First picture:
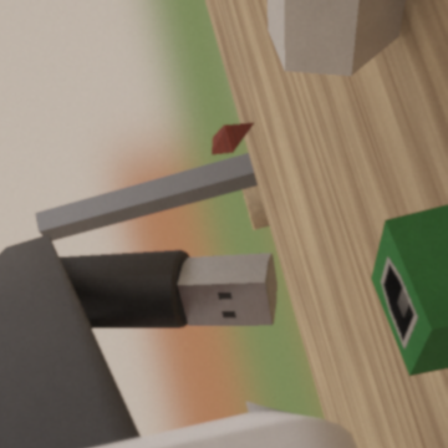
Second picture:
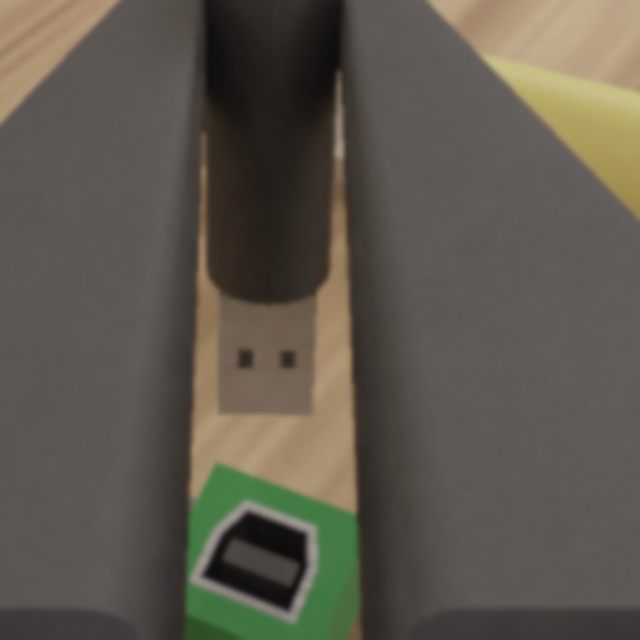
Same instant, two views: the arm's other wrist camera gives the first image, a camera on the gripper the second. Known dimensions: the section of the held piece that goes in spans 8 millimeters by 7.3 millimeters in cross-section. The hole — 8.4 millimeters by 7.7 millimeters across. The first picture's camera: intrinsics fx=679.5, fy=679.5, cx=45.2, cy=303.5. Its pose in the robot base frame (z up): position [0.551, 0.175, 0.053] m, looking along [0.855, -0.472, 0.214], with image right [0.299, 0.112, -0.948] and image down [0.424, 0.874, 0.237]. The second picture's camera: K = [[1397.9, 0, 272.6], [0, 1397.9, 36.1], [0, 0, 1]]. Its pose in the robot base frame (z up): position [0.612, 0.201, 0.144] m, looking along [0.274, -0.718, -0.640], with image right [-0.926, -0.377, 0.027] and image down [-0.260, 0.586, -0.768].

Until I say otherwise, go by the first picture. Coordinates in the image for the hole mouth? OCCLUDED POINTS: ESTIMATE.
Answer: (397, 301)

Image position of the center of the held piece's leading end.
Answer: (273, 285)

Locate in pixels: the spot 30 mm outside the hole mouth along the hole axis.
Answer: (157, 354)

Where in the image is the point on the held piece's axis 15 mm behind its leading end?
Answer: (165, 289)

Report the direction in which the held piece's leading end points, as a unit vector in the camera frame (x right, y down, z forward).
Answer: [0.89, -0.02, -0.45]

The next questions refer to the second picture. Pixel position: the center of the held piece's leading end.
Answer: (265, 390)

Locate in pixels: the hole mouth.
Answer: (261, 557)

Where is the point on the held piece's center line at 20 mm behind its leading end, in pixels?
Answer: (269, 183)

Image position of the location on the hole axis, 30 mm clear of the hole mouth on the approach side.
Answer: (270, 343)

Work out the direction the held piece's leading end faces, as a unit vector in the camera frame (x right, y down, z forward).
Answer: [-0.02, 0.93, 0.36]

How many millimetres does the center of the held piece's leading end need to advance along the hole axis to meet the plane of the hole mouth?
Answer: 13.1 mm

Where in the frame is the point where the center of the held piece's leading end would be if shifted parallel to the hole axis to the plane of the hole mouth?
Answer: (262, 476)

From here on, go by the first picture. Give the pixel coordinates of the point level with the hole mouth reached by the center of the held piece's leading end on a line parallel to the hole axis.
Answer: (374, 261)

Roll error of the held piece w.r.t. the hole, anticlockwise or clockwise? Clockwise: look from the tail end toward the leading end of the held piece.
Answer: anticlockwise

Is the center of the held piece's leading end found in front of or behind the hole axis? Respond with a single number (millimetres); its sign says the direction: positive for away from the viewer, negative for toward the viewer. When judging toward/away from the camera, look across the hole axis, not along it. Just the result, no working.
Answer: 5.8

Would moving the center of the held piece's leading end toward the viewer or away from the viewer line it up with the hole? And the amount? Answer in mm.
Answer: 5.8 mm toward

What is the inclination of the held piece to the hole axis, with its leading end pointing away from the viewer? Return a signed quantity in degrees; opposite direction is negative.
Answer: -14

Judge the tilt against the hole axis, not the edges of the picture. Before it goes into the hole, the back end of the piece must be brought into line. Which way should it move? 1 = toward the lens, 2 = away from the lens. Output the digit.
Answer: 1

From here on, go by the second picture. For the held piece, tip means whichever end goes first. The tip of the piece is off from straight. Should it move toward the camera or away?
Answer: away

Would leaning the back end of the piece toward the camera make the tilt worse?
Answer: No
